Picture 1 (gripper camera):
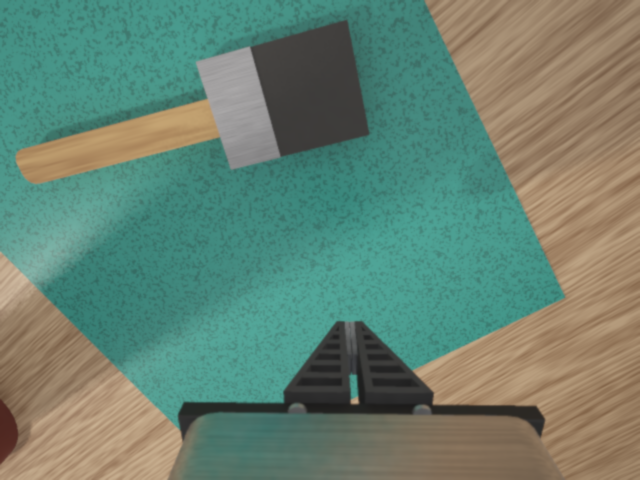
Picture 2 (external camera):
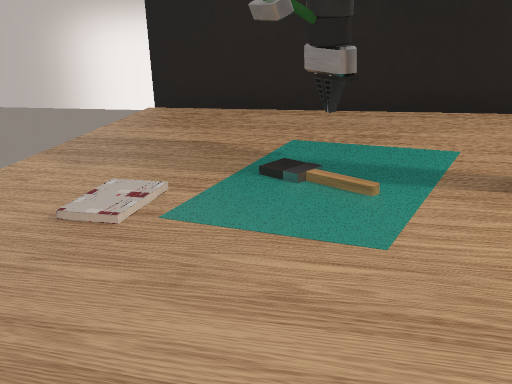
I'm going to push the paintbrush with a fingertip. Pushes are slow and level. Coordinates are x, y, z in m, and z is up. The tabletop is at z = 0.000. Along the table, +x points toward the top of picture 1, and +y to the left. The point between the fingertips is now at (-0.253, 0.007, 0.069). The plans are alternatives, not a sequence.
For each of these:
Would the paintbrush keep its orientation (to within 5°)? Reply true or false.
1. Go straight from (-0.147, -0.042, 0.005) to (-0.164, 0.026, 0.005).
true
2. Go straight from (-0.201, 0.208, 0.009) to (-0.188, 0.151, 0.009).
true
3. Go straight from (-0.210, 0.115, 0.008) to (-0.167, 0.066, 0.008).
false
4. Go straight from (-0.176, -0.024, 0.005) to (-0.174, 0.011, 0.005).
true
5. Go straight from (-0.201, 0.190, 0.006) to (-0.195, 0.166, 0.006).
true
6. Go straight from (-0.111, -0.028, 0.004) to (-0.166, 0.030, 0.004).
false
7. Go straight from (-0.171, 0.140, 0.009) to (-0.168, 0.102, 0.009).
true
